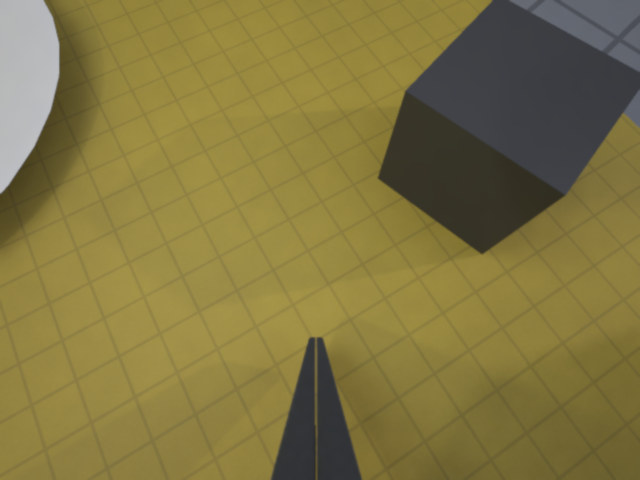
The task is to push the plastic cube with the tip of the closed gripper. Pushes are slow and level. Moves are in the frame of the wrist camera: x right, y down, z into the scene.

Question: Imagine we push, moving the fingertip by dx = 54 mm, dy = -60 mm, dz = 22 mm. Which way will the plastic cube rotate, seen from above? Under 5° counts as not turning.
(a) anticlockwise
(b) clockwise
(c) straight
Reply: c

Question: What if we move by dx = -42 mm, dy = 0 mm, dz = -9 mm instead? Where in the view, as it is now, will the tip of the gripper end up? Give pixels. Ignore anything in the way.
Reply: [167, 358]
